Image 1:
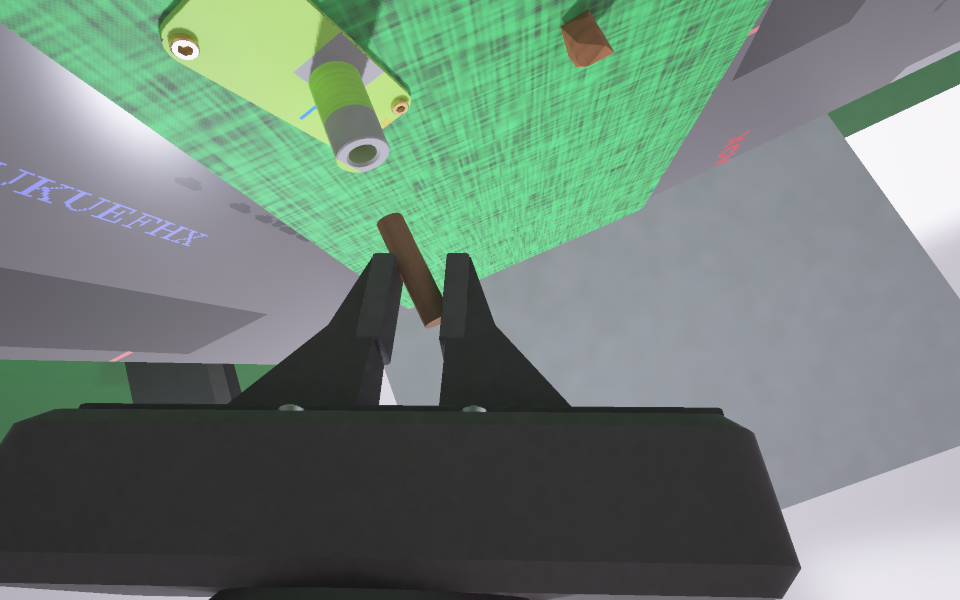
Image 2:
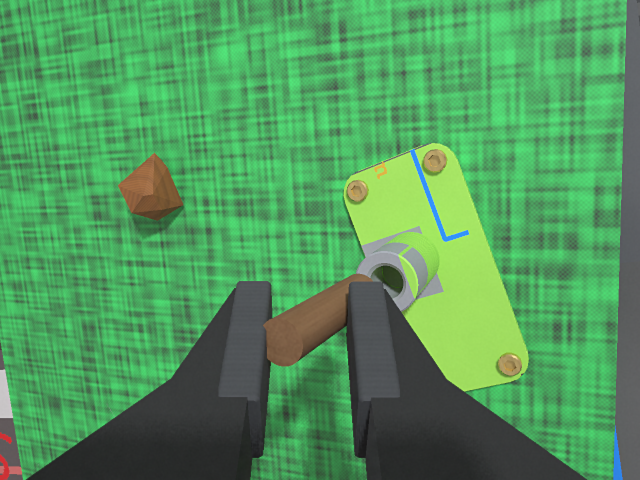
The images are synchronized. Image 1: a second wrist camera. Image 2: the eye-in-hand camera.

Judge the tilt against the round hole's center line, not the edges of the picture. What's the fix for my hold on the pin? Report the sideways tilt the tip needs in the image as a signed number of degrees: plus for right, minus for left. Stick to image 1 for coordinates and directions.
4°

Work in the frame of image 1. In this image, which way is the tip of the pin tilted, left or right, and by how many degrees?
Left, 4 degrees

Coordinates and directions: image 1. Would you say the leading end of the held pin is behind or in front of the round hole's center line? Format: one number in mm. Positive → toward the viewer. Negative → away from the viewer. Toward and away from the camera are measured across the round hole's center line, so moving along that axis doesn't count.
-3.5

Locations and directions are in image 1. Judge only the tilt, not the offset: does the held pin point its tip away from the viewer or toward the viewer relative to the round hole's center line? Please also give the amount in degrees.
0°

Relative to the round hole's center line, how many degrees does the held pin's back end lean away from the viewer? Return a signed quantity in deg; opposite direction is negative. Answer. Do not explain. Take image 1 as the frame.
0

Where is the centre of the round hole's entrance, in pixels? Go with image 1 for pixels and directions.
(363, 156)

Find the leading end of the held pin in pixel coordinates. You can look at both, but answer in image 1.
(389, 220)

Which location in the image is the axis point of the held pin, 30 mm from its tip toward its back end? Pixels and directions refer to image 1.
(432, 308)

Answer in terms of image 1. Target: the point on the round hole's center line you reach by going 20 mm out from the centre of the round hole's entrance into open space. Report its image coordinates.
(385, 212)

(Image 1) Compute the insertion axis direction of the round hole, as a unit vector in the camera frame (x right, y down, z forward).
[-0.38, -0.89, 0.24]

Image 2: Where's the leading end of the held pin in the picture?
(359, 292)

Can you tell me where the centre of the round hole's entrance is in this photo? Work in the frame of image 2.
(385, 283)

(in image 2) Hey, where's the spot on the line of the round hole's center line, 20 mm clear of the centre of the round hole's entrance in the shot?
(360, 305)

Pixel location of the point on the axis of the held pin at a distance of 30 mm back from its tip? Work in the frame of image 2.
(292, 334)

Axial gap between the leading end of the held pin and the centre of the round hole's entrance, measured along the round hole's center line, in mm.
21.3 mm

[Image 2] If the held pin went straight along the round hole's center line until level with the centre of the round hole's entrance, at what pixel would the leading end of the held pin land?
(386, 269)

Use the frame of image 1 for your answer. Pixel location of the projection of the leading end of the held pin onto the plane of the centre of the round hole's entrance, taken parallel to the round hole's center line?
(366, 162)
